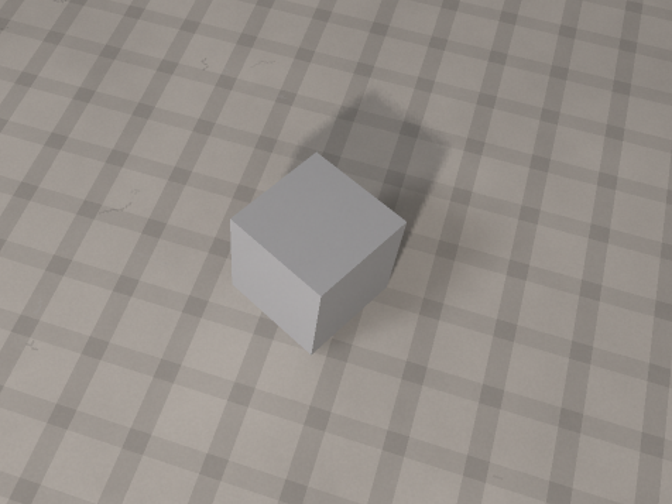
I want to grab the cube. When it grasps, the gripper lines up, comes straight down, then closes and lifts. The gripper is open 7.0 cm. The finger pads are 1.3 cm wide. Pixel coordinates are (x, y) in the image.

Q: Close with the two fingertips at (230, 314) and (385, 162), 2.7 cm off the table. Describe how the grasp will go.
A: It's held firmly, and lifts cleanly.
